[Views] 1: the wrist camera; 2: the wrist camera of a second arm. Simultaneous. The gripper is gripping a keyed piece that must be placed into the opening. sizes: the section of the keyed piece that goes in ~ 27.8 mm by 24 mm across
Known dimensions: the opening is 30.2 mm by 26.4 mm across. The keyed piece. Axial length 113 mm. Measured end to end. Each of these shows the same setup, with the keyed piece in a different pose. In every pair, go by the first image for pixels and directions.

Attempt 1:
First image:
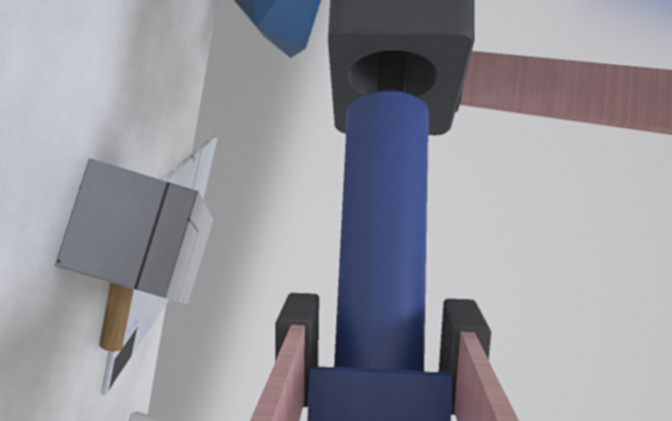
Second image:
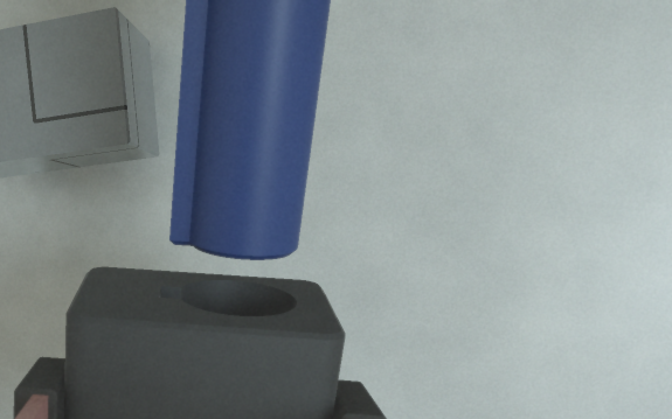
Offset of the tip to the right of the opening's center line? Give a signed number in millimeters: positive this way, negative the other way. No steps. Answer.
-1
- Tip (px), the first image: [387, 110]

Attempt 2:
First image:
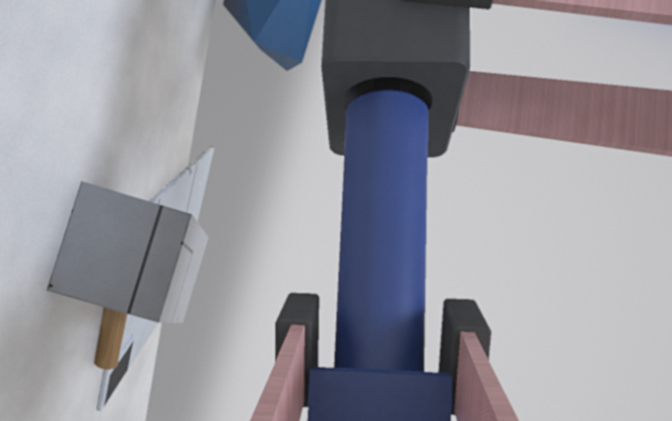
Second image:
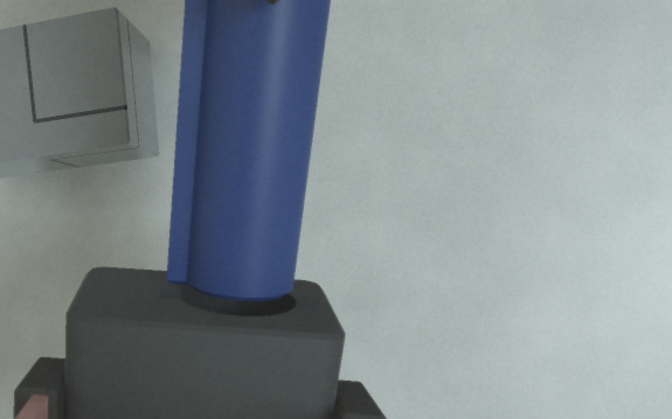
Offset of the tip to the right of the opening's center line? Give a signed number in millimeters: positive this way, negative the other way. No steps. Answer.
0
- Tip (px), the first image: [387, 110]

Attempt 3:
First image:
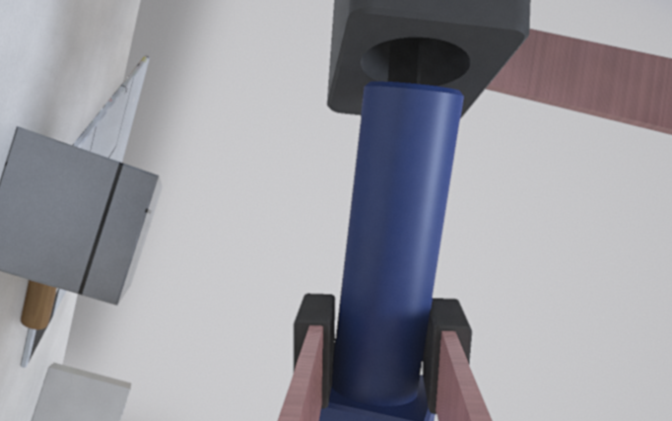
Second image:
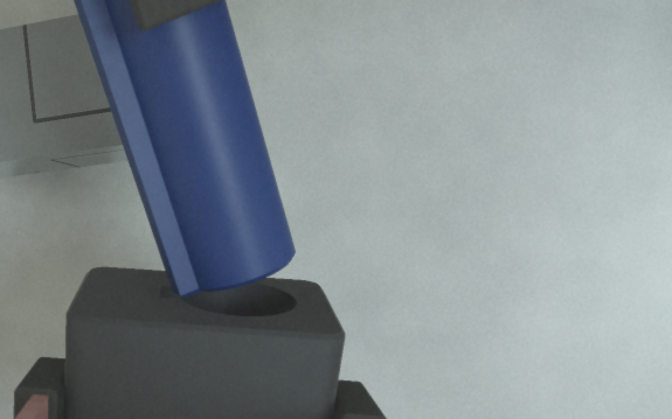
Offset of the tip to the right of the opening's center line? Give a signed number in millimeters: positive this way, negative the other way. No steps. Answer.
0
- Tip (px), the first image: [414, 86]
